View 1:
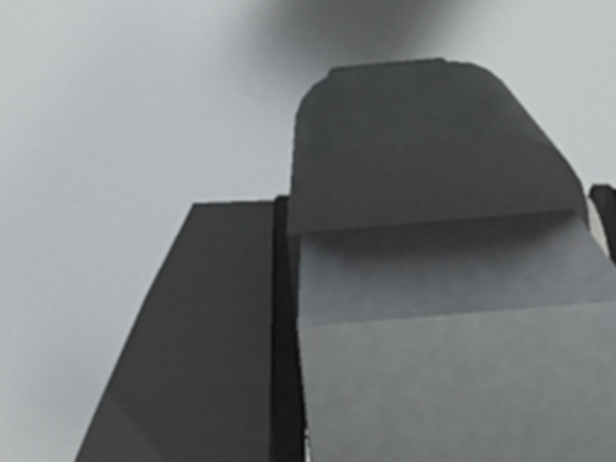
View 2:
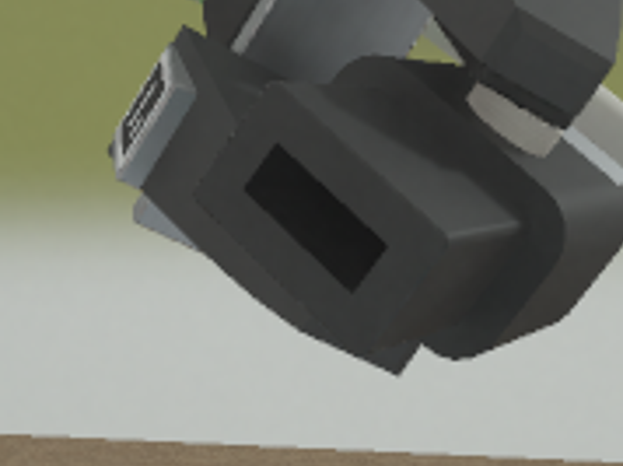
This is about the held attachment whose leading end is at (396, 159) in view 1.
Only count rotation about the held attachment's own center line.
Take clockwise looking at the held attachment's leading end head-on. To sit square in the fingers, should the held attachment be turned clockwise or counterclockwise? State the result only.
Counterclockwise
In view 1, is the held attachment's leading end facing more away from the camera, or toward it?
Away
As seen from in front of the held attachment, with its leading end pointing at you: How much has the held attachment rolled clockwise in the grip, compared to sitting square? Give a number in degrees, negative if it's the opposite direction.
3
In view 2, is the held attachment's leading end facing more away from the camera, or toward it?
Toward
